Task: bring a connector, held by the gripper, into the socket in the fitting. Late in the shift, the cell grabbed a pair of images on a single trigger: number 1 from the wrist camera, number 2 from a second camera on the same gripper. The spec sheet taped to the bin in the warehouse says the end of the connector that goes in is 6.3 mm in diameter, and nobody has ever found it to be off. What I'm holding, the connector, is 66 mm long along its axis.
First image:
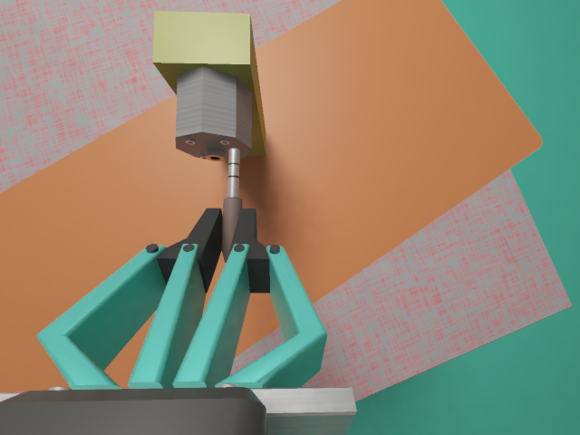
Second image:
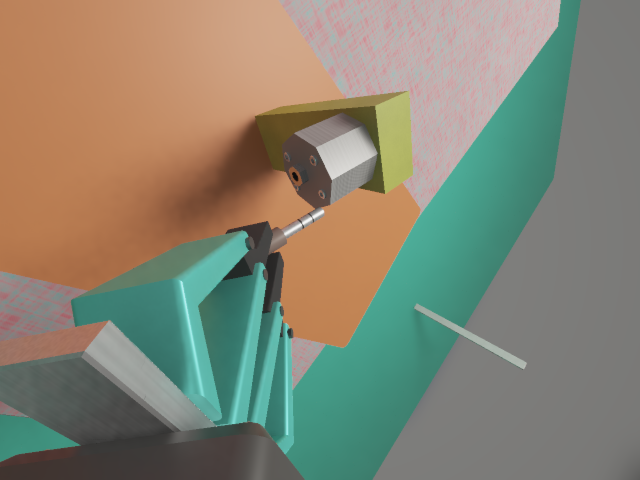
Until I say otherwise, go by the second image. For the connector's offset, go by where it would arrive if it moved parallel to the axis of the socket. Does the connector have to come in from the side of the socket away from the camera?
No

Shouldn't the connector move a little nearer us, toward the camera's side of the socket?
No

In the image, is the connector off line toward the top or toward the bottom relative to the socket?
Toward the bottom
